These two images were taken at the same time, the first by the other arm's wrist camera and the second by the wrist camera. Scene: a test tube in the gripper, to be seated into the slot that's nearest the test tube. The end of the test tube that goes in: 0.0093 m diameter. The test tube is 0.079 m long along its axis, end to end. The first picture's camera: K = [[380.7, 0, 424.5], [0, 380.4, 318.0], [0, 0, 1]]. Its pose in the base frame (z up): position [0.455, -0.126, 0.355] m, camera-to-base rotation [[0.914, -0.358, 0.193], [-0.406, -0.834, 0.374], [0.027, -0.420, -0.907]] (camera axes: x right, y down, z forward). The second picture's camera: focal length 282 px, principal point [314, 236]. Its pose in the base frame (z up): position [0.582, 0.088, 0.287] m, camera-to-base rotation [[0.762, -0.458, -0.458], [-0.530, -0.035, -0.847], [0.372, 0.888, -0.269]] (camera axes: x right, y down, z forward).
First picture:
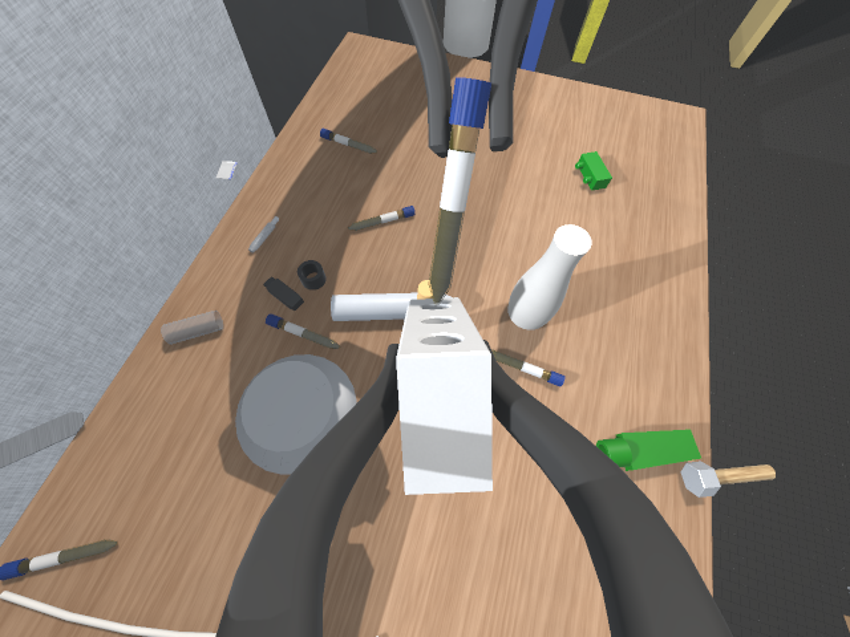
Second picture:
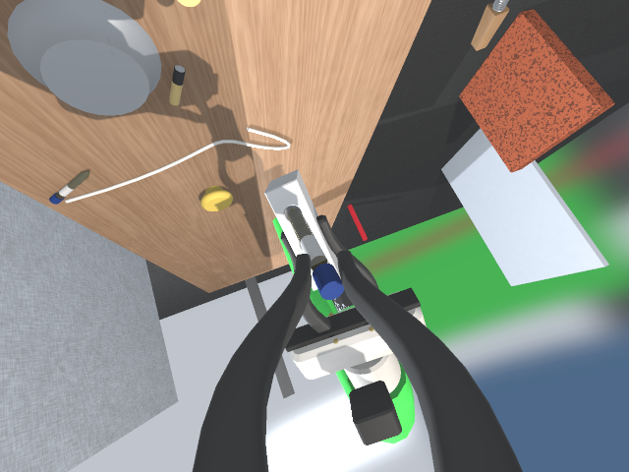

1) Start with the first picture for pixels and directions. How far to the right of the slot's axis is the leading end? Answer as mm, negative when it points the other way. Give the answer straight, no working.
+1

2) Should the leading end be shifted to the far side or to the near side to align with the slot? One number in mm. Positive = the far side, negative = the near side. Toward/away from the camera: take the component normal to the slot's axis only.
-3

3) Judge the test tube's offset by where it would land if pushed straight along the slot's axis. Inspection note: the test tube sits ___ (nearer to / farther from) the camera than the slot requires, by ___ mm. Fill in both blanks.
Farther from, 3 mm

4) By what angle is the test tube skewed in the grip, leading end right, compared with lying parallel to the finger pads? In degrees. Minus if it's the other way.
-15

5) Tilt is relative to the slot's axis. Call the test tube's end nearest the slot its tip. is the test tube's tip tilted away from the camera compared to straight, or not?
yes

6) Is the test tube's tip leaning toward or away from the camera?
It's leaning away from the camera.

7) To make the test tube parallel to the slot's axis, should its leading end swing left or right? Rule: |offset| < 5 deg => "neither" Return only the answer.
Right

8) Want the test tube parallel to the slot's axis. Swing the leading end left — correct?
No
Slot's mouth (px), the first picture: [435, 306]
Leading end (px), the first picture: [436, 303]
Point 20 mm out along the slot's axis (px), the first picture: [433, 256]
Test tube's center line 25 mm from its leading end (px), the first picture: [446, 245]
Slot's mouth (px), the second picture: [293, 213]
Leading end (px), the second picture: [292, 210]
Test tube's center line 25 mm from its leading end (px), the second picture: [301, 229]
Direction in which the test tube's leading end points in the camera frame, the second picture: [-0.29, -0.53, 0.79]
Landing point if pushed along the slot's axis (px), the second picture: [292, 209]
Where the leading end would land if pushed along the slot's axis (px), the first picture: [436, 305]
